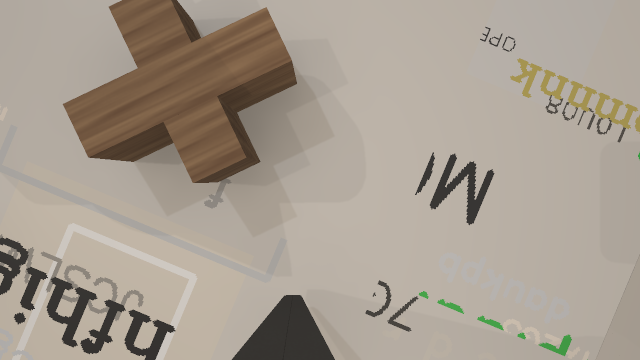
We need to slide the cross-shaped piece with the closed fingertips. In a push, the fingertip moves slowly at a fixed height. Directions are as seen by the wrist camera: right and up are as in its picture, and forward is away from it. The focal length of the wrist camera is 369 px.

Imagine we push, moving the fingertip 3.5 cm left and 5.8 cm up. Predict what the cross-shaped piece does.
It slides, and turns clockwise by about 10° (seen from above).

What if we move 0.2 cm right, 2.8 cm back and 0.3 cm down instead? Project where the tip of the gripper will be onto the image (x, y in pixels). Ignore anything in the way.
[291, 336]
